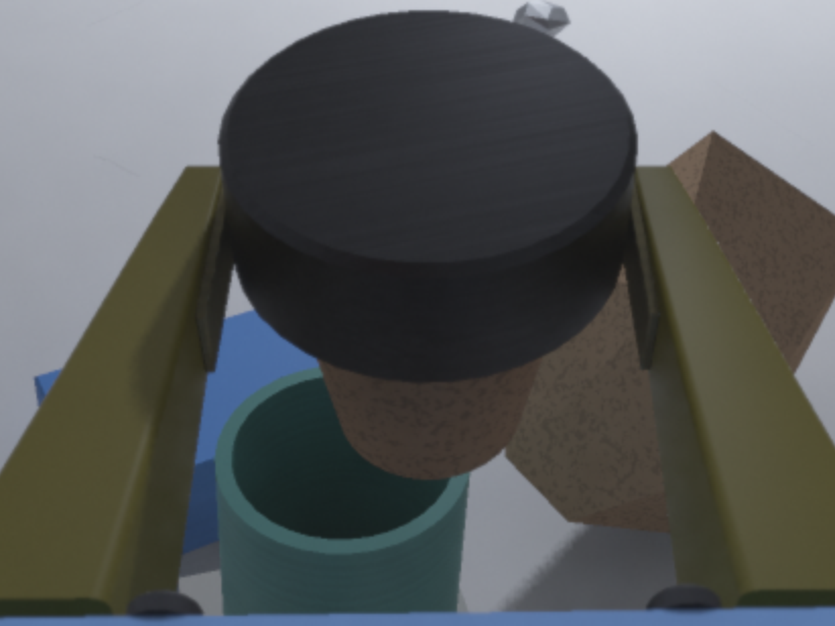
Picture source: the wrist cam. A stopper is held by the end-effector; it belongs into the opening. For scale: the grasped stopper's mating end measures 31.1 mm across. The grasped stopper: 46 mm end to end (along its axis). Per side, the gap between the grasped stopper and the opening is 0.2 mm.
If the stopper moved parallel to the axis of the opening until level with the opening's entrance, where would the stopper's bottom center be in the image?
(422, 509)
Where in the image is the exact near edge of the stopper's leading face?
(430, 479)
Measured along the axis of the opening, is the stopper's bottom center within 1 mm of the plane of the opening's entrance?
no
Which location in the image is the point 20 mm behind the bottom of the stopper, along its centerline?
(429, 292)
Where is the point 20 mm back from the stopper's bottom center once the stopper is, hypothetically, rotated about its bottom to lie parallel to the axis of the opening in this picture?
(439, 276)
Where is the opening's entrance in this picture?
(344, 451)
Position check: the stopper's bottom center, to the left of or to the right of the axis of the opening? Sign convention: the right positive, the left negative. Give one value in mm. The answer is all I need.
+11
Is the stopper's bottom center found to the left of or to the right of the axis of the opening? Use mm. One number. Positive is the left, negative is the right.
-11
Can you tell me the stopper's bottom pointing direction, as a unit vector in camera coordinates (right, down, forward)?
[-0.02, 0.77, 0.63]
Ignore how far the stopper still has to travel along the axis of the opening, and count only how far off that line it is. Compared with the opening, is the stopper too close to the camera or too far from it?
Too close
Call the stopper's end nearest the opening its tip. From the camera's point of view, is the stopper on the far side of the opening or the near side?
The near side
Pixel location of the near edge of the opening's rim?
(337, 539)
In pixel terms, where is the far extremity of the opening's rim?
(350, 375)
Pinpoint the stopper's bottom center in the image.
(430, 401)
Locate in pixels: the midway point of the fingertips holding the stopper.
(429, 189)
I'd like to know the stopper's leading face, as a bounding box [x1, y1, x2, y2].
[338, 332, 521, 478]
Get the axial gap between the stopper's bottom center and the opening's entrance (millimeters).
20 mm
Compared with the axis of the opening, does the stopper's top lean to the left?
yes
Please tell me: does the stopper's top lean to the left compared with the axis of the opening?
yes
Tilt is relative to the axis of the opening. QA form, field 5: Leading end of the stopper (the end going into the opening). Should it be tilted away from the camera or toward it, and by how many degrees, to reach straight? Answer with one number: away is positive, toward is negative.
-7.9°
